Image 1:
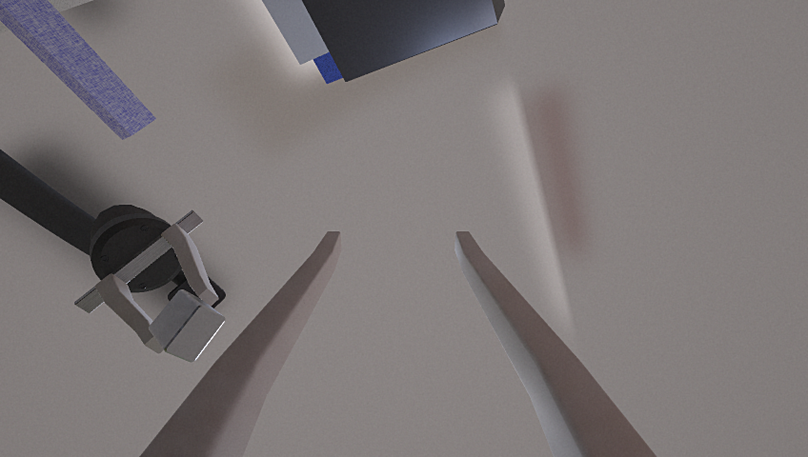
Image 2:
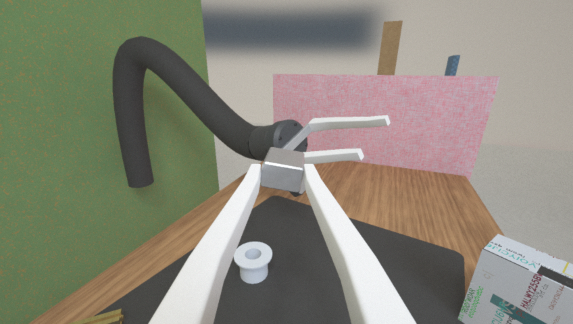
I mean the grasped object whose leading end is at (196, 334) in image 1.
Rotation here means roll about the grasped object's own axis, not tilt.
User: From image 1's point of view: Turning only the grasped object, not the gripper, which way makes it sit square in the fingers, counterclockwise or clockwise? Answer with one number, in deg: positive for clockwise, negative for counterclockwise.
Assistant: 9
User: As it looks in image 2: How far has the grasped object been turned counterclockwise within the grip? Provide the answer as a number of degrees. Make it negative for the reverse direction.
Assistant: -9
